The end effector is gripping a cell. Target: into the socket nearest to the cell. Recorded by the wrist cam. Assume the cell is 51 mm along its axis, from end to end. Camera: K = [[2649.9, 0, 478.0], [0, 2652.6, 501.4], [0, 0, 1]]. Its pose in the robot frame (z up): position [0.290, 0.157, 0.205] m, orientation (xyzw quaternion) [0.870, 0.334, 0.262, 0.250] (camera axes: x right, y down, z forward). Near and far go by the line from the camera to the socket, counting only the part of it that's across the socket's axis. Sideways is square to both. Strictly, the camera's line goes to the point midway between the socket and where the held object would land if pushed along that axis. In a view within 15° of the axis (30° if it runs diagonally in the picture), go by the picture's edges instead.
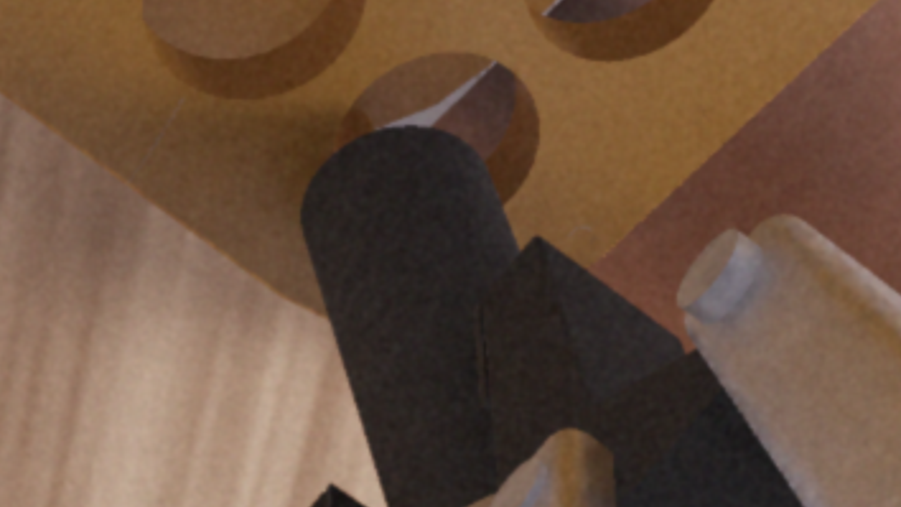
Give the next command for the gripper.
Tilt the cell's rear end 5° right and 2° closer to the camera, pivoting on its tip. Shift the cell 4.5 mm right and 2.1 mm closer to the camera. Then guide it straight in.

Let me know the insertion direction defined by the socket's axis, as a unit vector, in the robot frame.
[0.00, 0.00, -1.00]

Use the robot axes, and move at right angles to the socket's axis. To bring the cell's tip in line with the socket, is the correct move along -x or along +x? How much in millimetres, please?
0.5 mm -x

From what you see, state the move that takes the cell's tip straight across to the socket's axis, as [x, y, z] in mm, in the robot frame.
[-0.5, 5.0, 0.0]

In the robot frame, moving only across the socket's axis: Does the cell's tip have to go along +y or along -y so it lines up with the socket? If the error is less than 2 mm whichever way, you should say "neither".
+y

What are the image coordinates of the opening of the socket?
(437,148)

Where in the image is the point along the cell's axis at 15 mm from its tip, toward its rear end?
(441,332)

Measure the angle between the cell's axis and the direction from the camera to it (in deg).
38

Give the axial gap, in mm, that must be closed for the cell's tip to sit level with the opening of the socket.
0.7 mm
